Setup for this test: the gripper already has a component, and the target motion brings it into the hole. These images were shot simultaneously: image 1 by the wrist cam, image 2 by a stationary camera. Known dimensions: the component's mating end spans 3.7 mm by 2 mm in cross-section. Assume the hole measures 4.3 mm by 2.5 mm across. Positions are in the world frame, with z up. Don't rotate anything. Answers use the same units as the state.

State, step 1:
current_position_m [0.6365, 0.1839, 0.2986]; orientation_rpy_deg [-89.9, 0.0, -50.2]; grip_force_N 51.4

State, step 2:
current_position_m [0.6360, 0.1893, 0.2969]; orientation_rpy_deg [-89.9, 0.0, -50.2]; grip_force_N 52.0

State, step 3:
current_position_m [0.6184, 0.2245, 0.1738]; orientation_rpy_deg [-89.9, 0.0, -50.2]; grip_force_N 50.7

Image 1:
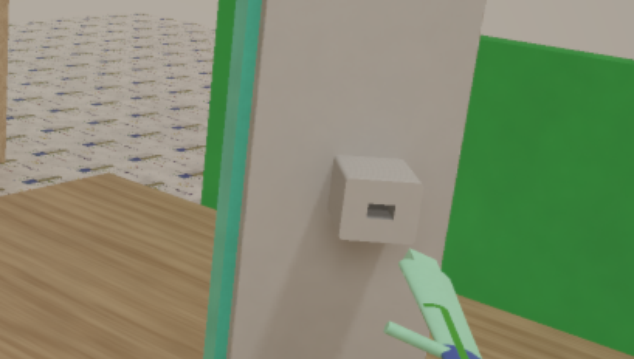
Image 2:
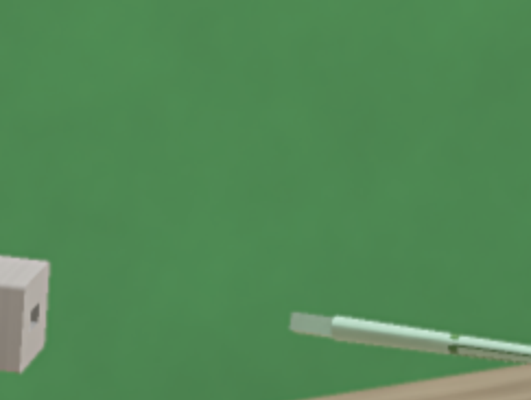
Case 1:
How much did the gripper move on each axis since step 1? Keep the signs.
[-0.0181, 0.0406, -0.1248]

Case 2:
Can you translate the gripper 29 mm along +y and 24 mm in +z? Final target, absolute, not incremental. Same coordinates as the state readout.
[0.6184, 0.2535, 0.1978]
